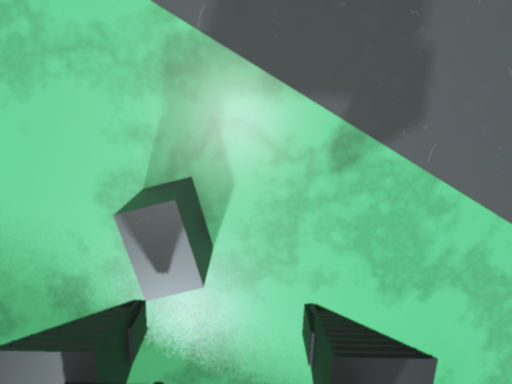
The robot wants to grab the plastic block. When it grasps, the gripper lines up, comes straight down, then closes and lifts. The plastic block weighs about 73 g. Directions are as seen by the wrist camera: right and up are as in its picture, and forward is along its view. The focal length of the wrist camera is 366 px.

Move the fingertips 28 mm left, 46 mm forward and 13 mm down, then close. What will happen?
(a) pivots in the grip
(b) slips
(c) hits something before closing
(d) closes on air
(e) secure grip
d

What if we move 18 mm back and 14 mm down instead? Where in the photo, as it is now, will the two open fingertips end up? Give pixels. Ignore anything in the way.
(134, 364) and (308, 367)

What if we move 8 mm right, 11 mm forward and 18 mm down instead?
(170, 344) and (316, 347)

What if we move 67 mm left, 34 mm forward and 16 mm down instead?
(44, 323) and (175, 326)
